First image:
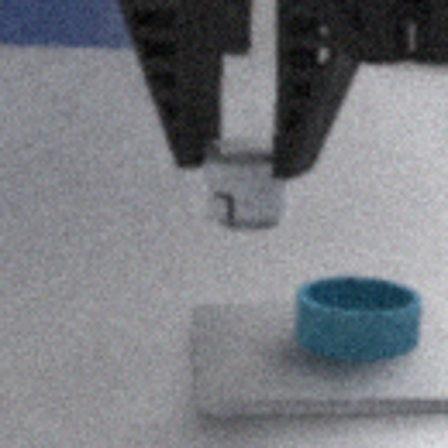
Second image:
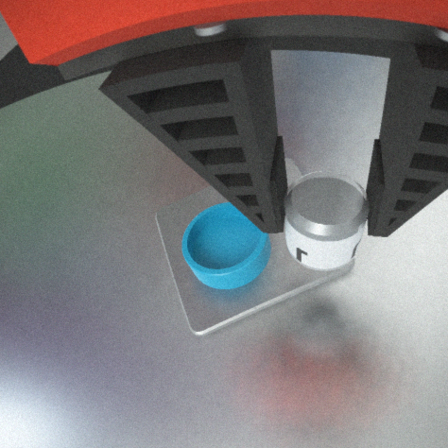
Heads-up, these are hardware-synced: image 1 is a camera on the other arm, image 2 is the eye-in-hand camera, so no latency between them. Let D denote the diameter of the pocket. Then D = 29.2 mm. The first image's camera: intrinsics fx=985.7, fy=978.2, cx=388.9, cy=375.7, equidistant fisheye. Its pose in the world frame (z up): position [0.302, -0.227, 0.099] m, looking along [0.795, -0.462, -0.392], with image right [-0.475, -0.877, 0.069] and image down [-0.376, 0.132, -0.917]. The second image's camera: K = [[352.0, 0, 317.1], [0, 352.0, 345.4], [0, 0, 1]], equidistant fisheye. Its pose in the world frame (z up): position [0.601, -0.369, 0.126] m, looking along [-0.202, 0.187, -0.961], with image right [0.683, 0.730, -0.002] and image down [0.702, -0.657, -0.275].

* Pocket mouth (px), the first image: (359, 294)
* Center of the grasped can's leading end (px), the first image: (247, 222)
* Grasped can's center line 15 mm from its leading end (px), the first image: (247, 171)
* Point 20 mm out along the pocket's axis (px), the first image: (364, 222)
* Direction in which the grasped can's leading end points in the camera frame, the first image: [-0.02, 0.93, 0.38]
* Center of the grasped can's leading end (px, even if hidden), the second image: (322, 242)
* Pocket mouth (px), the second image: (223, 235)
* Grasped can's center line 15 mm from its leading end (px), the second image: (325, 214)
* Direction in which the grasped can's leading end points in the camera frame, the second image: [-0.05, 0.27, 0.96]
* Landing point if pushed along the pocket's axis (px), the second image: (322, 261)
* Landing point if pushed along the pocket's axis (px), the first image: (246, 264)
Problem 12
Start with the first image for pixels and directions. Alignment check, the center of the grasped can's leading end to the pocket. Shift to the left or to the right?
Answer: Right
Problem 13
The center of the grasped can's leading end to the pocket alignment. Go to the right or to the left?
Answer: Right
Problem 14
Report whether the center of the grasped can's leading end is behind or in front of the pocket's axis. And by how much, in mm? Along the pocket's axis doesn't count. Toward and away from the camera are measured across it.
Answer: 23.6 mm behind
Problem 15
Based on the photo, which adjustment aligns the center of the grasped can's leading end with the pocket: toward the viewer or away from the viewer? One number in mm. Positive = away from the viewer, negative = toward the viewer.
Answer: -23.6
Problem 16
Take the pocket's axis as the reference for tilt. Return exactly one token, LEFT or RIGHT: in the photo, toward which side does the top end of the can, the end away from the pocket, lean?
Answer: LEFT
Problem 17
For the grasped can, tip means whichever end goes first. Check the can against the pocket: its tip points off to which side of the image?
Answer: Right
